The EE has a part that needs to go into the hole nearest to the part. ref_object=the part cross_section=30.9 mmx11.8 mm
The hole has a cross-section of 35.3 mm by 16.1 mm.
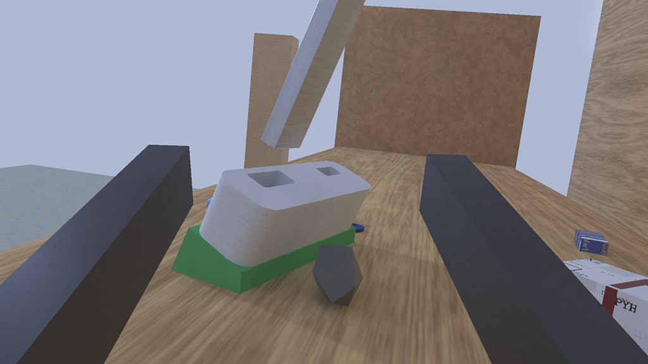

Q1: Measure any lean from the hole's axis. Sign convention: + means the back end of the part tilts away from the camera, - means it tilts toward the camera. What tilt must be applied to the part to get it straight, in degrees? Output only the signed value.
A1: -2
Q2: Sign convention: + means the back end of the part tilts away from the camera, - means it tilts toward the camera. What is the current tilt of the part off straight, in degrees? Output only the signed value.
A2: +2
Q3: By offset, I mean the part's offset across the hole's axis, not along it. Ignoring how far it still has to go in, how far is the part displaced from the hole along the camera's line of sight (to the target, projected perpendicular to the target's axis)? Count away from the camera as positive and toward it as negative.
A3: +3.0 mm
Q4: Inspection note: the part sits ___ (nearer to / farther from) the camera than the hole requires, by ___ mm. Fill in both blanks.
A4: Farther from, 3.0 mm
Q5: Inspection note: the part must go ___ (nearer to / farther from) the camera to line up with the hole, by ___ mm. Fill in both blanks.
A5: Nearer to, 3.0 mm
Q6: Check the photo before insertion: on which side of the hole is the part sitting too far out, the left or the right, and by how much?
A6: The left, 3.9 mm
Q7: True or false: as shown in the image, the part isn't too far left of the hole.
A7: False
